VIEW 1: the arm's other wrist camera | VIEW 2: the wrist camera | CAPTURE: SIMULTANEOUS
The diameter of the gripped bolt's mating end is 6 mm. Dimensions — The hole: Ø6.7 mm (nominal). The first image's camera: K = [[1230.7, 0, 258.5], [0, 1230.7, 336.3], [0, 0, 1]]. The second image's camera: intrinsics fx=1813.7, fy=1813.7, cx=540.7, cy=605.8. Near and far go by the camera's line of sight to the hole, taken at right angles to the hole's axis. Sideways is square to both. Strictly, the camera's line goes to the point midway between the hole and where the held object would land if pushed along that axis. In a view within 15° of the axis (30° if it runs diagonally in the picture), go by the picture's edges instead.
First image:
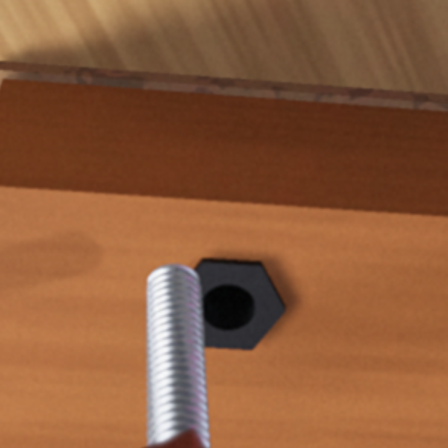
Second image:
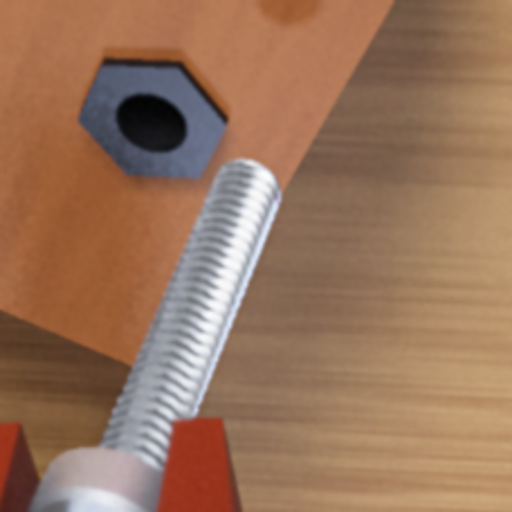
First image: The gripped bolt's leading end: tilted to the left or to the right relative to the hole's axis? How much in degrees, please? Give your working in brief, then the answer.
Leading end at [173, 283]
20 mm back along its center line: [177, 403]
If it were straight, that would be at [167, 391]
The difference has a component of 10.2 px to the right
At about 10.28 px/mm, that's 10.2 / 10.28 = 1.0 mm
Its tail end leans asin(1.0 / 20) = 3° that way, so its leading end points to the left
Answer: Left, 3 deg
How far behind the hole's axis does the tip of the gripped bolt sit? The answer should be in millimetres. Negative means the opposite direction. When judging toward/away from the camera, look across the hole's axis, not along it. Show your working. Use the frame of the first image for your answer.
The first image: leading end at [173, 283], hole at [228, 307]
The second image: leading end at [249, 184], hole at [151, 123]
Let g be the gap along the axis, d the offset away from the first image's camera, and s the offset to the right in the first image
s ≈ -6.3 mm
In the first image it looks -2.7 mm out along the axis: 0.54 g + 0.84 d + 0.03 s = -2.7
In the second image it looks 1.8 mm out along the axis: 0.64 g - 0.04 d + 0.77 s = 1.8
Solving: g = 9.8 mm, d = -9.3 mm
Answer: -9.3
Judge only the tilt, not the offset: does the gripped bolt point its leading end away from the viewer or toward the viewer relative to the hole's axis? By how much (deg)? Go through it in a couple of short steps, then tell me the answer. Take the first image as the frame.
If it were straight, the gripped bolt would be seen about 32° from end-on
It's seen about 36° from end-on
Its tail end leans 36 - 32 = 4° away from the viewer, so its leading end points toward the viewer
Answer: Toward, 4 deg
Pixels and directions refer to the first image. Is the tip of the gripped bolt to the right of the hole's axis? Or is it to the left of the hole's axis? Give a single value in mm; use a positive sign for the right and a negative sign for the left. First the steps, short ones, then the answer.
Leading end at [173, 283], hole at [228, 307]
Gap along the axis ≈ 9.8 mm
Pushed straight in, it lands at [176, 240]
Its miss has a component of 53.1 px to the left
Scale that way ≈ 8.39 px/mm
Offset = 53.1 / 8.39 = 6.3 mm
Answer: -6.3
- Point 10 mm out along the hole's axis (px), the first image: [228, 354]
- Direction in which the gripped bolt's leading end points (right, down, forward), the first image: [-0.07, -0.62, 0.78]
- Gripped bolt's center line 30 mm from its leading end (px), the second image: [148, 428]
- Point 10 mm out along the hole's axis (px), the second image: [128, 192]
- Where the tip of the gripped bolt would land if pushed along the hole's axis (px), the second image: [268, 116]
